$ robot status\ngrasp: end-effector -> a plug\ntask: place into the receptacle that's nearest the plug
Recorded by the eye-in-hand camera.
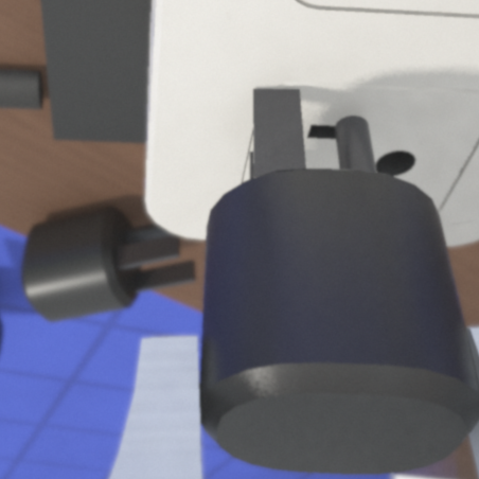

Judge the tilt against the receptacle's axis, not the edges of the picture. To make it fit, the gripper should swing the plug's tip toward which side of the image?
Left
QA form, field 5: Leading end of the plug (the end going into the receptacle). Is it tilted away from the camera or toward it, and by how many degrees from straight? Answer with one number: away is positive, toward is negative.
2°
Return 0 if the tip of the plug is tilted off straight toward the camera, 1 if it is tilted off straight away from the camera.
1
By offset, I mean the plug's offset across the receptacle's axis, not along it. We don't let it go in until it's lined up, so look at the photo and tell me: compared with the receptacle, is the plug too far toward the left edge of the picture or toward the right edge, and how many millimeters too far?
Toward the left edge, 6 mm
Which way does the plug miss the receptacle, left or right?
left
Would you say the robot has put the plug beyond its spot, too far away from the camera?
No
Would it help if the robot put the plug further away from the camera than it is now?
Yes
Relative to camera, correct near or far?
Far
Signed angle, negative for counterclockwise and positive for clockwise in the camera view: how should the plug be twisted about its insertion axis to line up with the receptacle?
6°
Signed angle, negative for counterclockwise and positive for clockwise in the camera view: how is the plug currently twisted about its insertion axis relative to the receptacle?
-6°
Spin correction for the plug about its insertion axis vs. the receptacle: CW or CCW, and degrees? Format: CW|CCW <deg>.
CW 6
